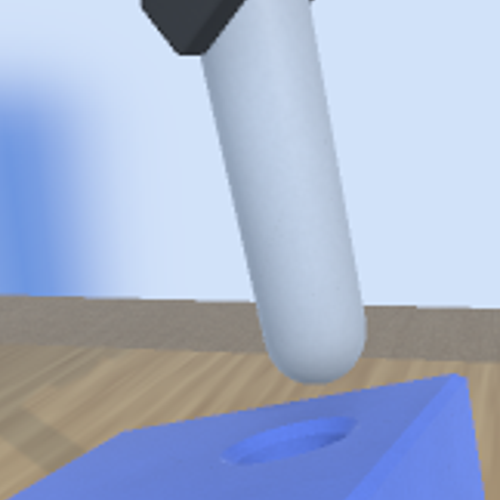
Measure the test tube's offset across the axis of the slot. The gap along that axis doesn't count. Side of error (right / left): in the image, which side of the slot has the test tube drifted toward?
Right
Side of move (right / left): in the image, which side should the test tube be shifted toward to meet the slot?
Left
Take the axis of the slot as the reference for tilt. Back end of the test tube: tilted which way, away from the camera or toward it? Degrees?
Toward the camera, 3°
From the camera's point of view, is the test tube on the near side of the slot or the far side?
The far side.
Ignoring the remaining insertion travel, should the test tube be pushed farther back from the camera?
No.
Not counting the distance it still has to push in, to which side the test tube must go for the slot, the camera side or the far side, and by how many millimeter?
To the camera side, 15.9 mm.
